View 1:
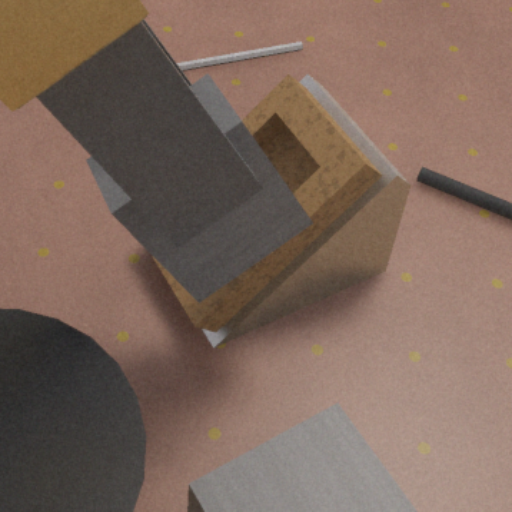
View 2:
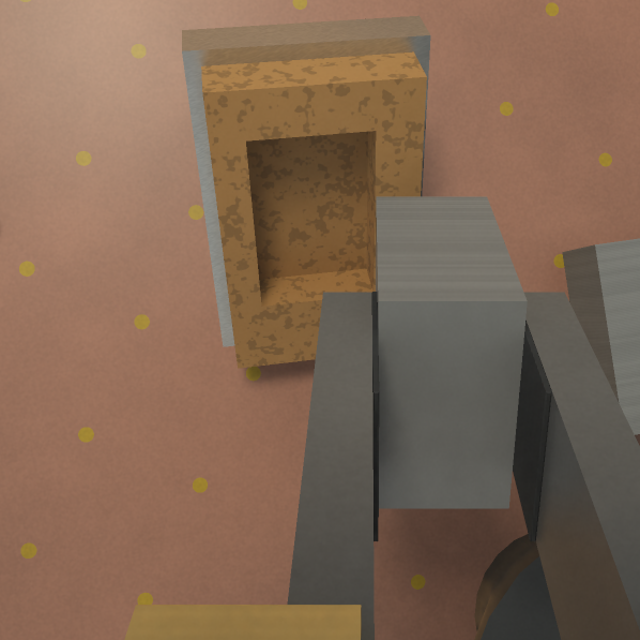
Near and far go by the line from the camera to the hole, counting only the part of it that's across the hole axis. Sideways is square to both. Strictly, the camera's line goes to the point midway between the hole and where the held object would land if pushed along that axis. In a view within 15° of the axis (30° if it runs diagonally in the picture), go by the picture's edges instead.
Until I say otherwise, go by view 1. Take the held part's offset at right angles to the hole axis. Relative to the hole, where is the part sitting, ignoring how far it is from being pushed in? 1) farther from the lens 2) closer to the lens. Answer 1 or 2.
2
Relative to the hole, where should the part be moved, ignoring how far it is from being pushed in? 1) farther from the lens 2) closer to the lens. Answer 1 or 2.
1
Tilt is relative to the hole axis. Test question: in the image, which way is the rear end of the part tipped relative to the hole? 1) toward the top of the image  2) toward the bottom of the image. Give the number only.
1
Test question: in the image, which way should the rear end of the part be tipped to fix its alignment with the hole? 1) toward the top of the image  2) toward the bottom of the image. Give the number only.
2
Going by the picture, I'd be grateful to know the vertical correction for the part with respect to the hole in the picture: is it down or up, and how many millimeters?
Up, 12.2 mm
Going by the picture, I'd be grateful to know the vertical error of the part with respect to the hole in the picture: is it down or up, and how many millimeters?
Down, 12.2 mm
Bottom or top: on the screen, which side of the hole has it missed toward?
bottom
